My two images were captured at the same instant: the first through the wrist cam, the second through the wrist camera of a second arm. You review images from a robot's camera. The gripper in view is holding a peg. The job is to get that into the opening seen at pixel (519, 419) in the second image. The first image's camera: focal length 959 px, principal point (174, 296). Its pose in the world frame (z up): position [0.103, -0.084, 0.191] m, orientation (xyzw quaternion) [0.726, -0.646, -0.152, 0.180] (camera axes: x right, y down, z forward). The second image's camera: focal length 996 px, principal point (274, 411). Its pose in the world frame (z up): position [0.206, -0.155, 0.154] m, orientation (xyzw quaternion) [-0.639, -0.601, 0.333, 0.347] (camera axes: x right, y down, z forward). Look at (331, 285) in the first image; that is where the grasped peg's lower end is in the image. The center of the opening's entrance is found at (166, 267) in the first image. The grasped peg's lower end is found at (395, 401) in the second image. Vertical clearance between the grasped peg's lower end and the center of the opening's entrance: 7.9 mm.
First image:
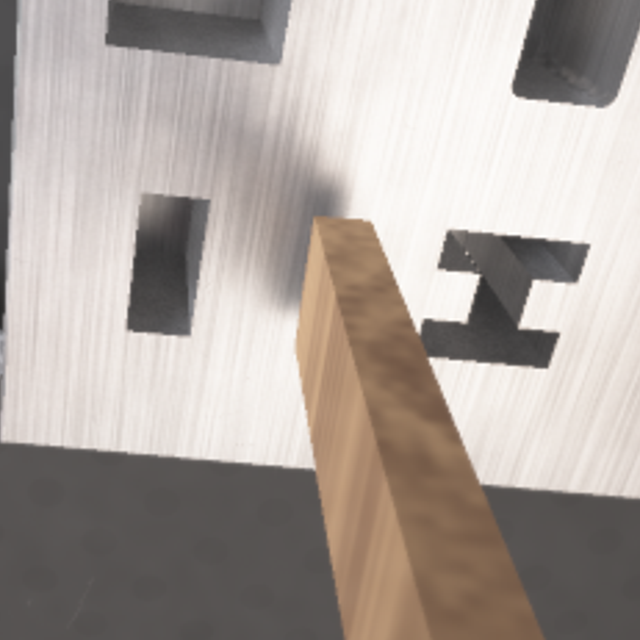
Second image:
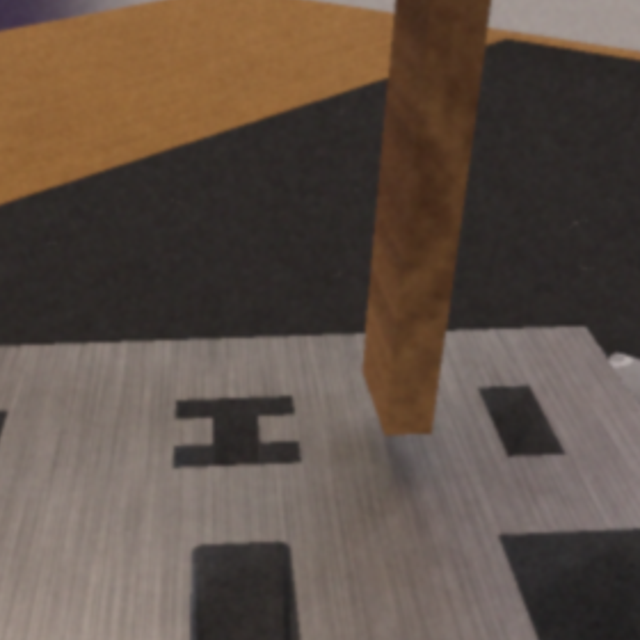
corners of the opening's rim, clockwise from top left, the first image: (140, 192), (210, 199), (190, 337), (125, 331)
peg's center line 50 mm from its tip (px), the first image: (380, 464)
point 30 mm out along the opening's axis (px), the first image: (167, 354)
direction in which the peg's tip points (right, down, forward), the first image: [0.03, -0.45, 0.89]
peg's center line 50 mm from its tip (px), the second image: (421, 164)
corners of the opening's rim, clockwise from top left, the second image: (477, 387), (529, 385), (566, 454), (507, 456)
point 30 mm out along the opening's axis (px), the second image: (538, 292)
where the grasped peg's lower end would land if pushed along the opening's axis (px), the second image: (393, 433)
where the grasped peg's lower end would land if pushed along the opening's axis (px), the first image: (324, 265)
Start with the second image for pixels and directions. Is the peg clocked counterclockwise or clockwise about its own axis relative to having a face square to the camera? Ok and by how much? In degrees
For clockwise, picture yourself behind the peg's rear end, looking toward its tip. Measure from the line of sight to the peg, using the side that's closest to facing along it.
counterclockwise, 15°
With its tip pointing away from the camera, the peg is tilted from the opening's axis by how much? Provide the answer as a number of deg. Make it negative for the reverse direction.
0
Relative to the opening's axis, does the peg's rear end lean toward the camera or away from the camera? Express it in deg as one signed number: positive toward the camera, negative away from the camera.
0
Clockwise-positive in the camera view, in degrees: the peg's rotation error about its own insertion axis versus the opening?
-3°
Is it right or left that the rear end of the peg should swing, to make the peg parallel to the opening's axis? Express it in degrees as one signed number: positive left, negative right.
2
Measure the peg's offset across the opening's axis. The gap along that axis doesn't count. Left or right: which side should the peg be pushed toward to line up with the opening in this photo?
right
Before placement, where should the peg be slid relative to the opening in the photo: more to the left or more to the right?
It should be slid more to the right.
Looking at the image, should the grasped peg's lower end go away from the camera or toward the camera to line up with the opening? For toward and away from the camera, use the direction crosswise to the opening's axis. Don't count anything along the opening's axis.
away
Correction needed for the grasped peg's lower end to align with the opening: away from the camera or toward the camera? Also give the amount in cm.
away, 1.08 cm
